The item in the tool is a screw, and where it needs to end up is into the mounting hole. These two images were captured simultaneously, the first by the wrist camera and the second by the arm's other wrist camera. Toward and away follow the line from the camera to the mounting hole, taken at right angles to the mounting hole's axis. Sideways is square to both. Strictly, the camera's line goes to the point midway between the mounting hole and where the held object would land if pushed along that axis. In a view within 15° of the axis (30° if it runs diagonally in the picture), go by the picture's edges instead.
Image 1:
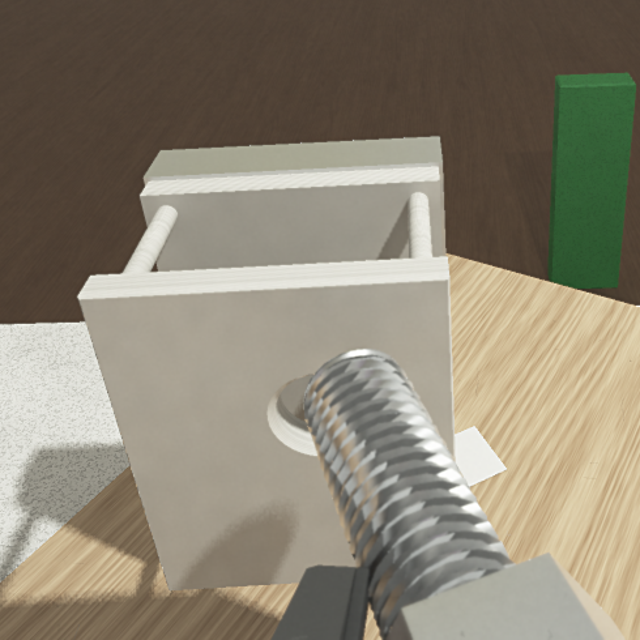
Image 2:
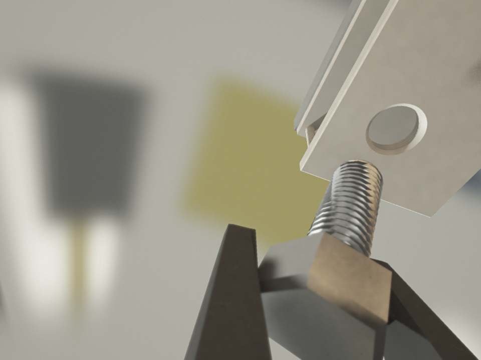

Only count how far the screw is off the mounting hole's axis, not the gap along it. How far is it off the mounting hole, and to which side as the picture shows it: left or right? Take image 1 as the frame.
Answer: 5.5 mm to the right
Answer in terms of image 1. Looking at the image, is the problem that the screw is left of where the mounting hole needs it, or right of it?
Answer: It's right of it.
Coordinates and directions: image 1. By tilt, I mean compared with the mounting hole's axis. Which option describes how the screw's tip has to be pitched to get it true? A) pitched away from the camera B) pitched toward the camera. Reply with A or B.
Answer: B
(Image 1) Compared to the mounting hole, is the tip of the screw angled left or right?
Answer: Left.
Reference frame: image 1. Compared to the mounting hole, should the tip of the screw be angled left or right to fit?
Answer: Right.
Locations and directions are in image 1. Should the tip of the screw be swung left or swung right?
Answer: It should be swung right.
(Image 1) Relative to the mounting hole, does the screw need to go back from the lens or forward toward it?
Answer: Back from the lens, 21.4 mm.
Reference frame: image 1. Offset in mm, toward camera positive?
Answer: 21.4 mm
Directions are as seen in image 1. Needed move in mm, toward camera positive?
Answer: -21.4 mm
